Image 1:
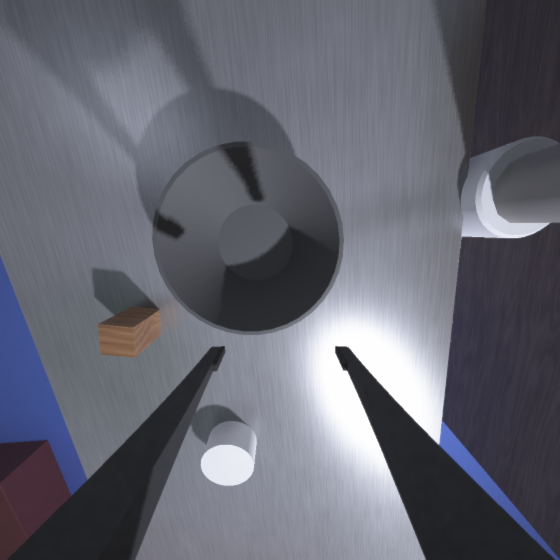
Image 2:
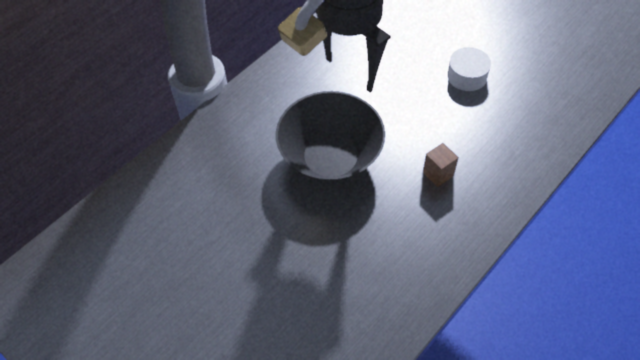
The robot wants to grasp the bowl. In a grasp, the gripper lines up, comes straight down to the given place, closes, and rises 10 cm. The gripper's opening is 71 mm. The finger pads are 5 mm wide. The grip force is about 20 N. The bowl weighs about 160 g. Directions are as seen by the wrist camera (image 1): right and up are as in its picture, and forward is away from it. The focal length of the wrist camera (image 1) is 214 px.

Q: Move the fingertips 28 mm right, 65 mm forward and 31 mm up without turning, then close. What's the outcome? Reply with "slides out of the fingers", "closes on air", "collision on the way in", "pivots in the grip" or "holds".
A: pivots in the grip

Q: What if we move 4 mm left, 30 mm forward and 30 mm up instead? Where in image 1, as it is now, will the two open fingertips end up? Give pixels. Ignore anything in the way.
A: (229, 298) and (319, 298)

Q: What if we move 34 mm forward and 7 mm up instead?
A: (236, 326) and (323, 326)
